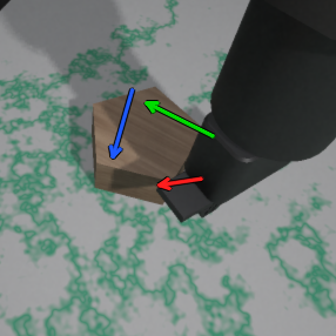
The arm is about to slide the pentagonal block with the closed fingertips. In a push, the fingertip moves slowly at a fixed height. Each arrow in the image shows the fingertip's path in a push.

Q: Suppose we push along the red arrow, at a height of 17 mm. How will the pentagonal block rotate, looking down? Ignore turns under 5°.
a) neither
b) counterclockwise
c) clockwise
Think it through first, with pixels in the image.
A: The push goes from (201, 178) to (159, 185).
In the image, it goes mostly left.
The center of mass is at (140, 144).
The push's line passes below the center of mass.
Pushing left, below the center of mass, turns it clockwise.
Answer: c
